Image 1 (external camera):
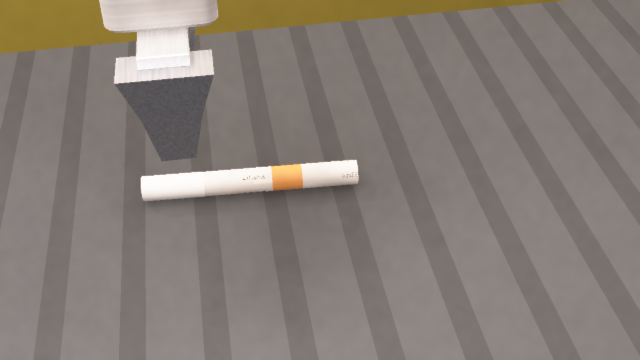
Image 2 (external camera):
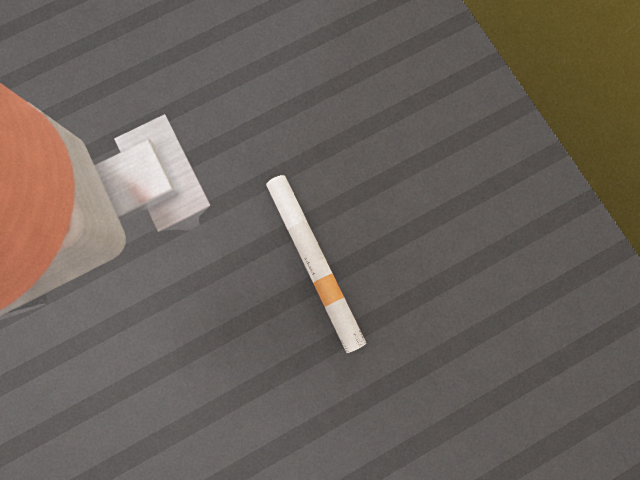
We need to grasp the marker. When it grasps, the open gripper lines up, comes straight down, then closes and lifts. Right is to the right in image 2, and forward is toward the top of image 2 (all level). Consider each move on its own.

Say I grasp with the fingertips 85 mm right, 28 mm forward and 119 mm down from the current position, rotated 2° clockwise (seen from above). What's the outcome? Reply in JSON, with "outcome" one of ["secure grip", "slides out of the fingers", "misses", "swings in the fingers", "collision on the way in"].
{"outcome": "secure grip"}

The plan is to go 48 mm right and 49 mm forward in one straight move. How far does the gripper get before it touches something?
All the way

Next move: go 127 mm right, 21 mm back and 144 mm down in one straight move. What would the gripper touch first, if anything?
The table

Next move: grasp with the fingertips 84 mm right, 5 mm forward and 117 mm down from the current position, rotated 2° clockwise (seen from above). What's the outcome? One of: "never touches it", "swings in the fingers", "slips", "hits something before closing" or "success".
success

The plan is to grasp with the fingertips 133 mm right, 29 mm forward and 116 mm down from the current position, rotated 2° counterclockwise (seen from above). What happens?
A finger hits the marker on the way in.

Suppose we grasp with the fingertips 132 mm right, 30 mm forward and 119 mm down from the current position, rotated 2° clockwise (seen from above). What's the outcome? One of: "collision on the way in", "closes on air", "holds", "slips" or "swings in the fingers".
collision on the way in

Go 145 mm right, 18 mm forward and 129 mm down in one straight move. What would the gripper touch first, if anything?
The marker

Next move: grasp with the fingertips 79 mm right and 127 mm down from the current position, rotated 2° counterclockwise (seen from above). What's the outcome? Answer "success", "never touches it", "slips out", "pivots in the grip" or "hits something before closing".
hits something before closing

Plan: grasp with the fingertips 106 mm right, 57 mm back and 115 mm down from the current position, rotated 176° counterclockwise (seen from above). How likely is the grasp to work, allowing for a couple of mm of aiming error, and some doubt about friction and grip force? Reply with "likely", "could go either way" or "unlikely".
could go either way

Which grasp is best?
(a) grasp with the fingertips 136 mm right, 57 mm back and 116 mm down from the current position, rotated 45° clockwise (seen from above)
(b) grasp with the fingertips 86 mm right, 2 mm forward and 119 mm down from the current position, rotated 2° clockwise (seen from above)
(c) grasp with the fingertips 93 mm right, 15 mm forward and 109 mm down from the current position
(b)
